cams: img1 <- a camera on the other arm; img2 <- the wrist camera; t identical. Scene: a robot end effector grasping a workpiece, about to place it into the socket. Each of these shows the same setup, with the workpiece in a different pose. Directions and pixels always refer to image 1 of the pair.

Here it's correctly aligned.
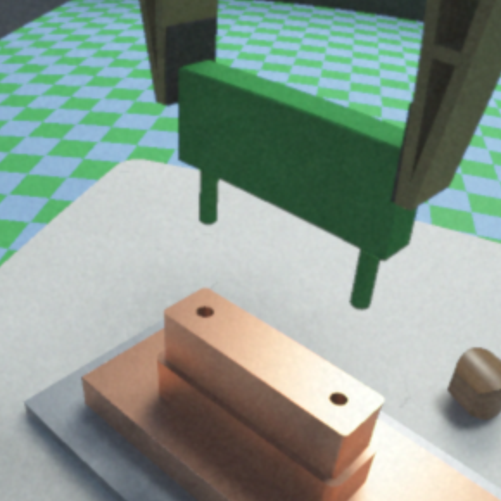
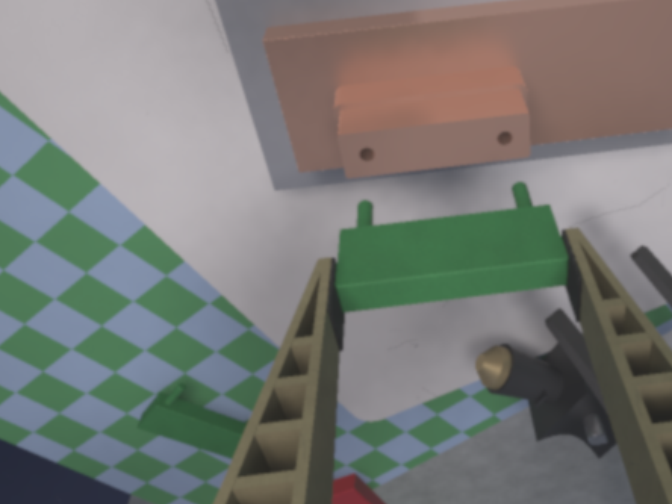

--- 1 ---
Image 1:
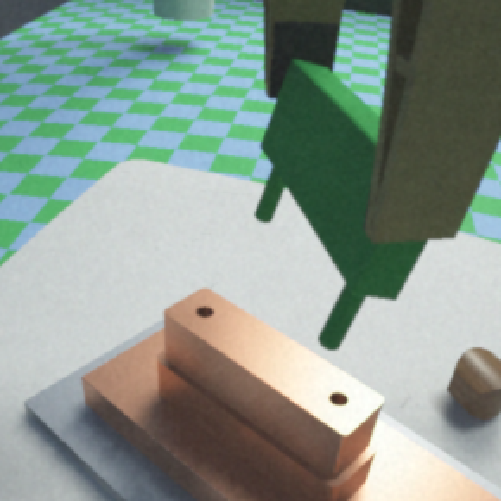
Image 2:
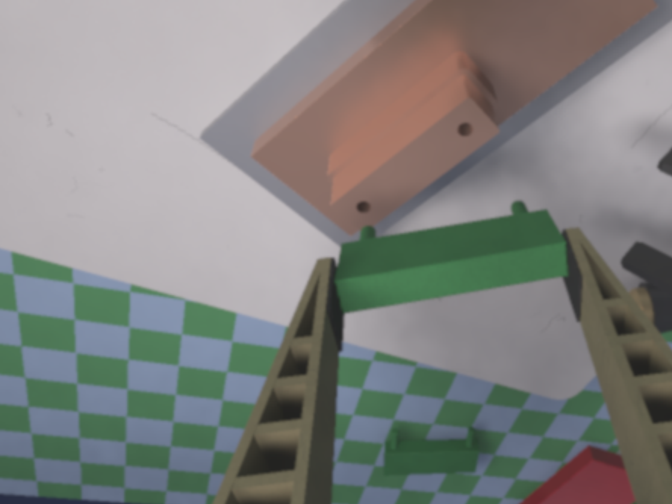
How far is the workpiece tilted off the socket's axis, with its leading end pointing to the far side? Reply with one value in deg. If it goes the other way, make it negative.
-4
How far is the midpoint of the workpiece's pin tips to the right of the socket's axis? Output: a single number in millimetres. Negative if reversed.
3.0
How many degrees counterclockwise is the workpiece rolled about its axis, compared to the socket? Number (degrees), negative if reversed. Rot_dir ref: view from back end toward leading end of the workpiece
-32
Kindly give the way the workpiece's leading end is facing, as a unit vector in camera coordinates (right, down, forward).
[-0.29, 0.74, 0.60]

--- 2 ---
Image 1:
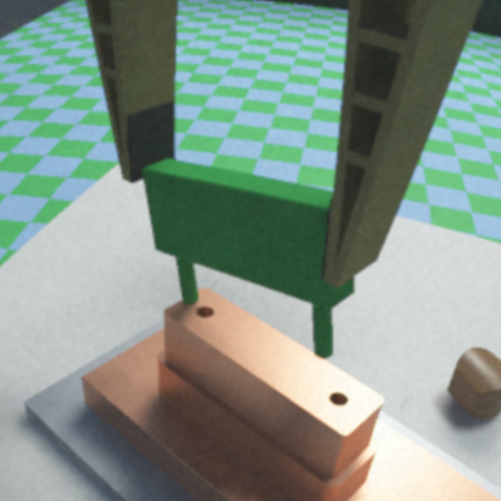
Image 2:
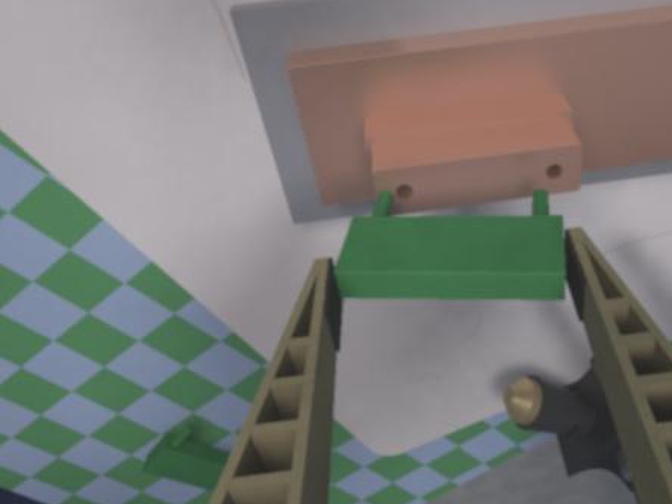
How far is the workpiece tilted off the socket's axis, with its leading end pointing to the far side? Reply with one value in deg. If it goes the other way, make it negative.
-8
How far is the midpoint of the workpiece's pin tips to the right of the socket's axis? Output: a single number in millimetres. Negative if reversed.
-4.4
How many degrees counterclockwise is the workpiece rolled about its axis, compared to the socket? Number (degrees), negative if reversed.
0
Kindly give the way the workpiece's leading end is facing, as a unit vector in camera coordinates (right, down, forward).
[0.11, 0.84, 0.54]
